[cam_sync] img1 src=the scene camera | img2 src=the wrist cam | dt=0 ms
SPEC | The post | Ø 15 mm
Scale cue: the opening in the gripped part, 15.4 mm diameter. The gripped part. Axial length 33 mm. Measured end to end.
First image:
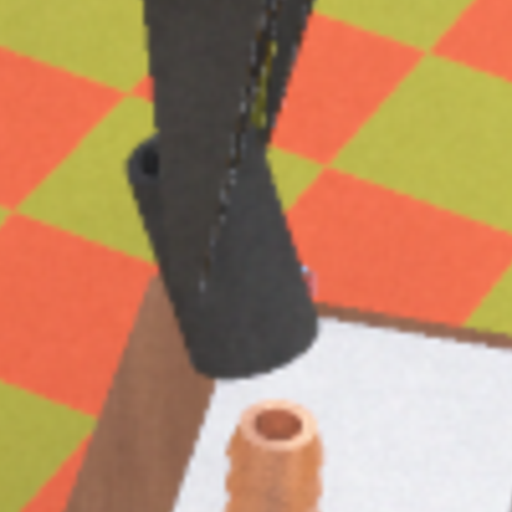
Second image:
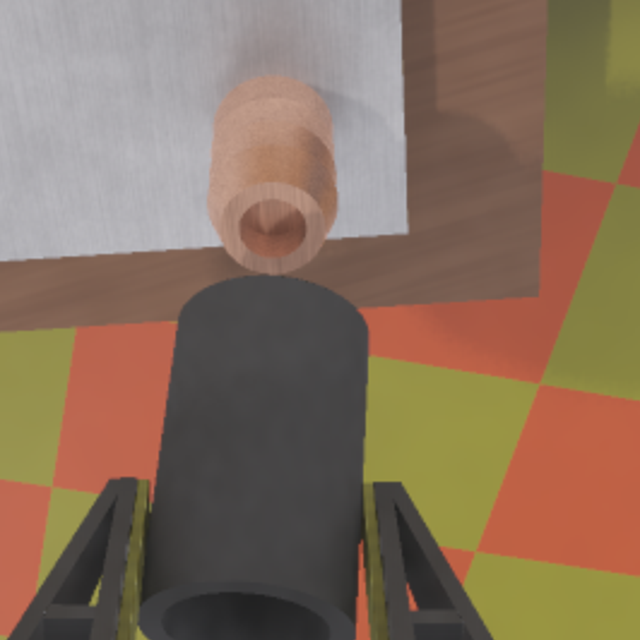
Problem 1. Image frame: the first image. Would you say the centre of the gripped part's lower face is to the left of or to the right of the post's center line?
left
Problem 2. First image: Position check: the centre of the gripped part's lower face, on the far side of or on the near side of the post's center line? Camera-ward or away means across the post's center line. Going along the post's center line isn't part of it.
far side
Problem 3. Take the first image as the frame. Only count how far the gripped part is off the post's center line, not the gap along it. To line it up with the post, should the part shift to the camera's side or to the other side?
the camera's side
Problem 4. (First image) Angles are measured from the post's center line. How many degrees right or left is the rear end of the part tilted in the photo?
19° left.
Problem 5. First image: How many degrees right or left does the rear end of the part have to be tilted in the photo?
19° right.
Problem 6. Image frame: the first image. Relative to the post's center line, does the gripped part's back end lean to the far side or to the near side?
far side
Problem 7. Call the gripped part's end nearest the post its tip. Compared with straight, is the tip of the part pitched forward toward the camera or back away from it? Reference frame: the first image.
The tip is pitched forward toward the camera.
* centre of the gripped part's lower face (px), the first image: (256, 344)
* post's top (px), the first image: (277, 424)
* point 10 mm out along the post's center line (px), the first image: (280, 373)
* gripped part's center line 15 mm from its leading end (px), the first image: (227, 257)
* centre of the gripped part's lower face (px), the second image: (273, 331)
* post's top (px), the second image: (272, 229)
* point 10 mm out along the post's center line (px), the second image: (272, 276)
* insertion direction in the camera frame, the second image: [-0.01, -0.57, 0.83]
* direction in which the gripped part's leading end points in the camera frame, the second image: [0.07, -0.82, 0.57]
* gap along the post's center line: 14.5 mm
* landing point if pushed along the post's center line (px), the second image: (273, 259)
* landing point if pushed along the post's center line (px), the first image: (252, 419)
